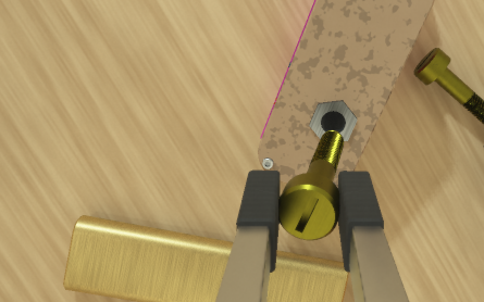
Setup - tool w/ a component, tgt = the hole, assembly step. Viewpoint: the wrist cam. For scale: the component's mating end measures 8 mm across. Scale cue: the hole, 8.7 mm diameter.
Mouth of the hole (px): [333, 122]
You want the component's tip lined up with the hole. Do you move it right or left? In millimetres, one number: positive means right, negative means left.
0.1
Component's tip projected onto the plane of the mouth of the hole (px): [332, 129]
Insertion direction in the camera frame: [0.02, -0.33, 0.94]
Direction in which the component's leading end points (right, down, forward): [0.13, -0.33, 0.93]
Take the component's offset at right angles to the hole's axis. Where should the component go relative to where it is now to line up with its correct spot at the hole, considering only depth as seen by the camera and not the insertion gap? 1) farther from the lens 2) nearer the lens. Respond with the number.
2
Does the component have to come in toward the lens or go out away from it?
in
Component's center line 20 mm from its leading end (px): [323, 165]
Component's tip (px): [332, 140]
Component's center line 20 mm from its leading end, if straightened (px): [331, 165]
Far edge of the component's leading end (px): [332, 151]
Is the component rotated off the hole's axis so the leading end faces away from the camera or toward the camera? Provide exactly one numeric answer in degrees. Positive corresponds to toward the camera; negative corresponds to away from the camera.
0
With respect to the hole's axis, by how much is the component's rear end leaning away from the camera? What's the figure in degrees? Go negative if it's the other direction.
0
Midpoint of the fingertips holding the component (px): [308, 193]
